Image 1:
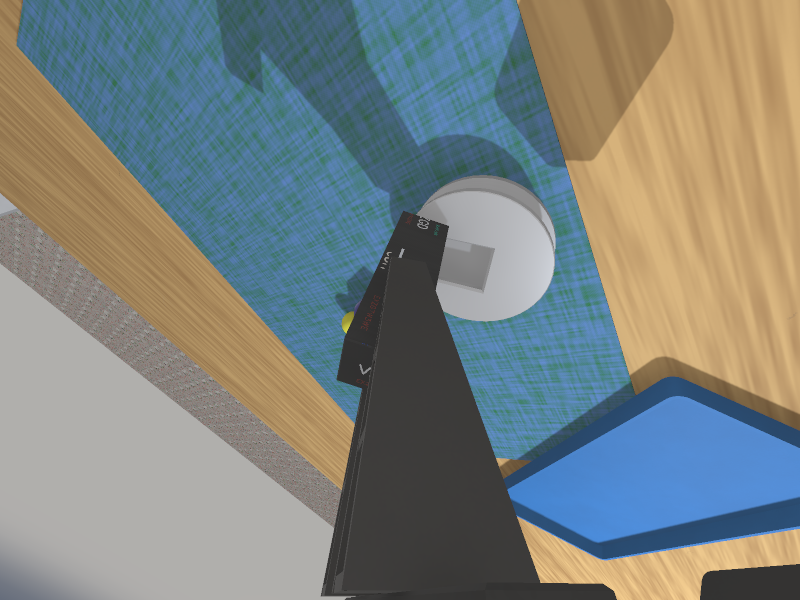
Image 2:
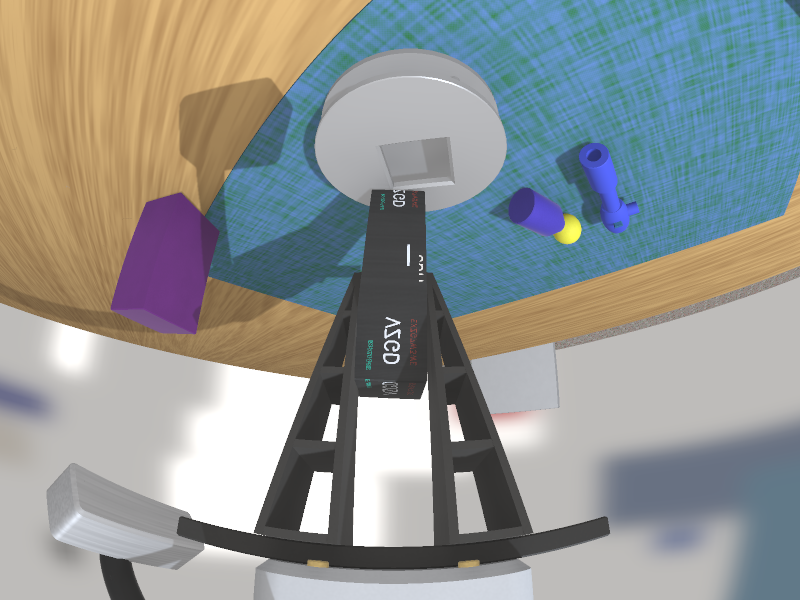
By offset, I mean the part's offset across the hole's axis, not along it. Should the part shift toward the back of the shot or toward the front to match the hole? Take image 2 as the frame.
Toward the front

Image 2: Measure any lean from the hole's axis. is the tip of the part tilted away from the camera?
yes

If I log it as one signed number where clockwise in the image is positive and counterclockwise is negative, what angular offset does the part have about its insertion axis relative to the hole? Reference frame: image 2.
12°

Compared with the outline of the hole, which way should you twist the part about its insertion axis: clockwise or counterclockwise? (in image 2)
Twist it counterclockwise.

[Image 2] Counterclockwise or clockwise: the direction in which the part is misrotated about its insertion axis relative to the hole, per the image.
clockwise

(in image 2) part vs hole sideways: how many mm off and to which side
9.0 mm, left

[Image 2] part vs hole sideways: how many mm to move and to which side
9.0 mm, right

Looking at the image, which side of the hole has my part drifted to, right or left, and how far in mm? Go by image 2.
Left, 9.0 mm
